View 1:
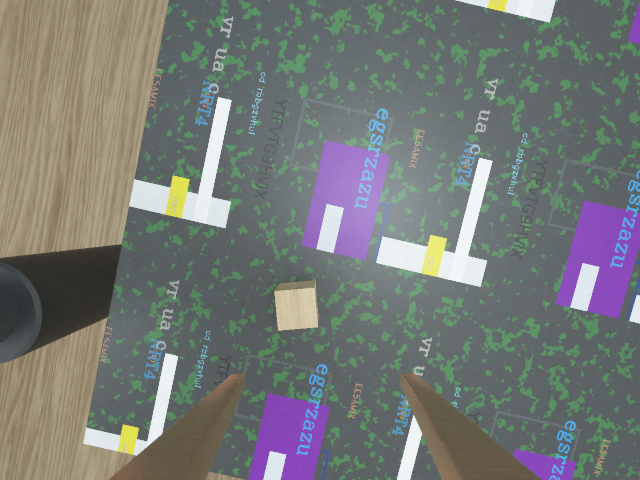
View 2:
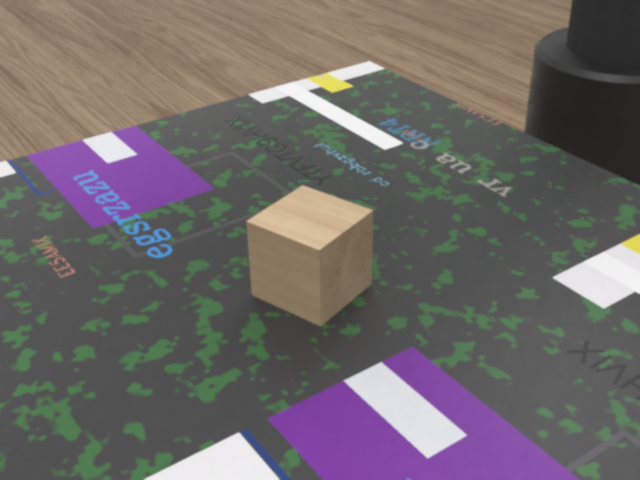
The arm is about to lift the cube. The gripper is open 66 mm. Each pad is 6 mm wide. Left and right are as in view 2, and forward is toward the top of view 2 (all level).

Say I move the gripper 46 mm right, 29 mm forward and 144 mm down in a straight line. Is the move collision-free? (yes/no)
no
